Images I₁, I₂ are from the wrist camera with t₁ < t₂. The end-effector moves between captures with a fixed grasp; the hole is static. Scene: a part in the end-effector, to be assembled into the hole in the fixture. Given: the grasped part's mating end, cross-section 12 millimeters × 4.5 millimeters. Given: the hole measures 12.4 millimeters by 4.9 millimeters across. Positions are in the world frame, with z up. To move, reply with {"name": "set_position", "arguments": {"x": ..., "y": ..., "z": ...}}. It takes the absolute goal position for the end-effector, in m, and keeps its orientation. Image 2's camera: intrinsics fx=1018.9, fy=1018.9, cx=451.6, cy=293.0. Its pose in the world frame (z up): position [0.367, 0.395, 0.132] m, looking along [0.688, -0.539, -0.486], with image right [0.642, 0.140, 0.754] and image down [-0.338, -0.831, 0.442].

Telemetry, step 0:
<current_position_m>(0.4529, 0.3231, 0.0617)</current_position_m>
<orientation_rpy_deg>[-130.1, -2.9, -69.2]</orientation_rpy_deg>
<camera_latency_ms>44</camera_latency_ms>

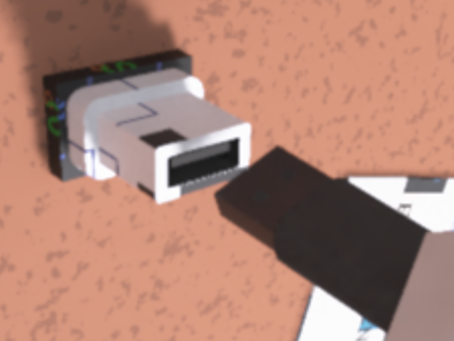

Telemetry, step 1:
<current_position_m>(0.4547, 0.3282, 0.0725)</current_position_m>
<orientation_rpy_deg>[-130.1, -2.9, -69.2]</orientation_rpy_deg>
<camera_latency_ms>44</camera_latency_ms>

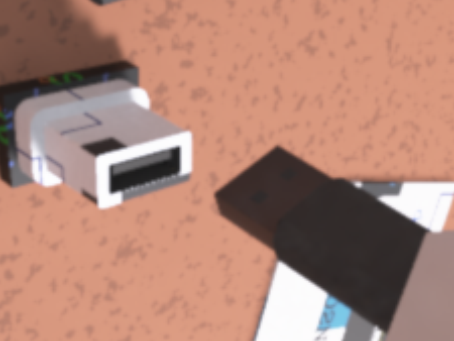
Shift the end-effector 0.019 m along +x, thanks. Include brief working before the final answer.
Now at (0.4547, 0.3282, 0.0725)
Move by (0.0190, 0.0000, 0.0000)
x: 0.4547 + 0.0190 = 0.4737
y: 0.3282 + 0.0000 = 0.3282
z: 0.0725 + 0.0000 = 0.0725
Answer: {"name": "set_position", "arguments": {"x": 0.4737, "y": 0.3282, "z": 0.0725}}
